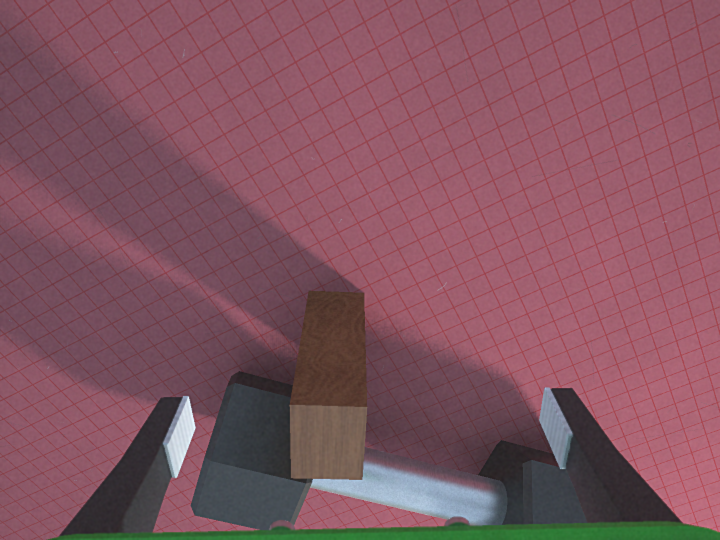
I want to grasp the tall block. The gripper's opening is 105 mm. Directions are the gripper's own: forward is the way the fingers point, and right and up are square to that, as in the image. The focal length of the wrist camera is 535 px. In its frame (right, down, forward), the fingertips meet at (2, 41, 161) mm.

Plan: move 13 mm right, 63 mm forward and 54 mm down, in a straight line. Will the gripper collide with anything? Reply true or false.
true

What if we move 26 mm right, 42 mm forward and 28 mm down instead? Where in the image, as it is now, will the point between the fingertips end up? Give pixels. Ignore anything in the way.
(432, 390)

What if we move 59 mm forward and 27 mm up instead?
(362, 245)
